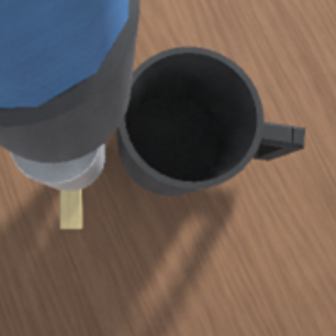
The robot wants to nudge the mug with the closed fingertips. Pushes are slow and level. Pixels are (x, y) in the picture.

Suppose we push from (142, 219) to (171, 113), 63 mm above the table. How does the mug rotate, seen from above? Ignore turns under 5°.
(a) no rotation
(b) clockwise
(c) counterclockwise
b
